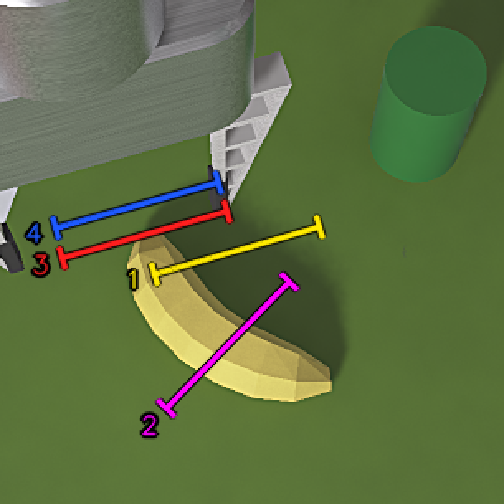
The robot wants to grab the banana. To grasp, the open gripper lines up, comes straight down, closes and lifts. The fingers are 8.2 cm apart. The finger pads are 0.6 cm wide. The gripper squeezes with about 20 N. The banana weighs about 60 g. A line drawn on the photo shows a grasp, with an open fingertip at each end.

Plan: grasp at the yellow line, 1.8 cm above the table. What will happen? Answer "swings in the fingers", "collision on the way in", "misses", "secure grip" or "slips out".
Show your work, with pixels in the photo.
Open fingertips: (154, 274) and (319, 226)
Way in: a finger hits the banana at (153, 276).
Answer: collision on the way in
